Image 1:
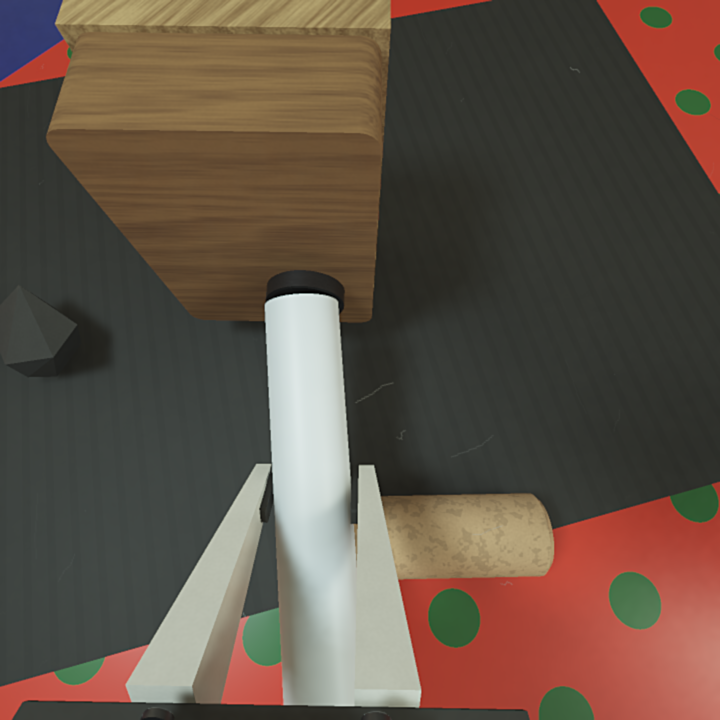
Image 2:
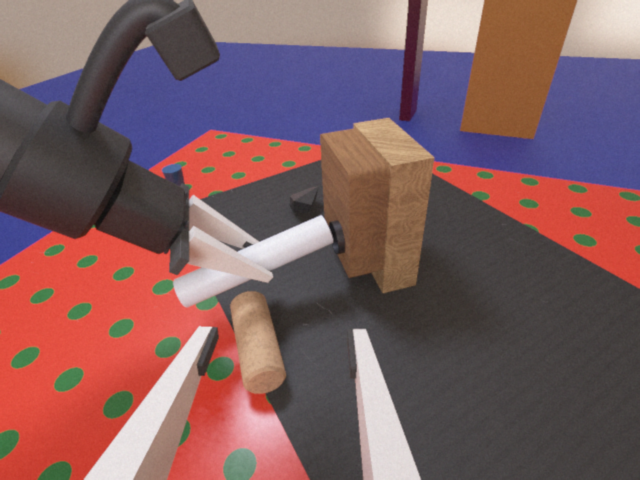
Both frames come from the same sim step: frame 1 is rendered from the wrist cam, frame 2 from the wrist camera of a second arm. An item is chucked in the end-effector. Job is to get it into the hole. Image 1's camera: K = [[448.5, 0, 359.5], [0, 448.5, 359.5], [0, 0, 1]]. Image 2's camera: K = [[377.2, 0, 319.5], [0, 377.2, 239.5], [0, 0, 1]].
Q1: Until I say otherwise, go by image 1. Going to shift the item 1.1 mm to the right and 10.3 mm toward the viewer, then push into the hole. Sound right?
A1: Not yet. That move goes the wrong way. Swing the item's tail end 7° to the left and 10° toward the viewer, pivoting on its tip. Move the item 1.1 mm to the right and 10.3 mm away from the viewer. Then slide it straight in.
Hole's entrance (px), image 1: (305, 304)
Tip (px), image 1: (301, 304)
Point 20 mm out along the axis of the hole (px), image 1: (301, 360)
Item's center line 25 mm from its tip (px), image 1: (306, 383)
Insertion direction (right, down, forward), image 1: [0.02, -0.94, 0.33]
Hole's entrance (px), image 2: (333, 238)
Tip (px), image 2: (326, 229)
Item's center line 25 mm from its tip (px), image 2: (296, 242)
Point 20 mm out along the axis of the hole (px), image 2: (308, 243)
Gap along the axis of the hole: 5.2 mm
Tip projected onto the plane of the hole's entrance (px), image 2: (333, 227)
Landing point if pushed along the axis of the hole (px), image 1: (302, 290)
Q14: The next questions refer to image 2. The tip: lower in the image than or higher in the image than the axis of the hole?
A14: Higher
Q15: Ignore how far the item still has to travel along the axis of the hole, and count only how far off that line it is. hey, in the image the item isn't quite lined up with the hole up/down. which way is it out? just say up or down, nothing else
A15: up
